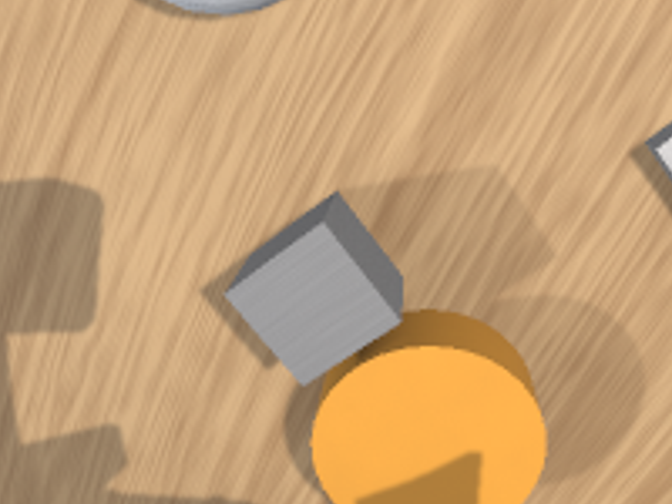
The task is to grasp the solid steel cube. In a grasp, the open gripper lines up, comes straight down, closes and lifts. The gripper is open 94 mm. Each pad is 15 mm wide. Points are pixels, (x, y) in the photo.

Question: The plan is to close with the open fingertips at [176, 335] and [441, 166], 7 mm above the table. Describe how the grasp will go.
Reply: It's held firmly, and lifts cleanly.
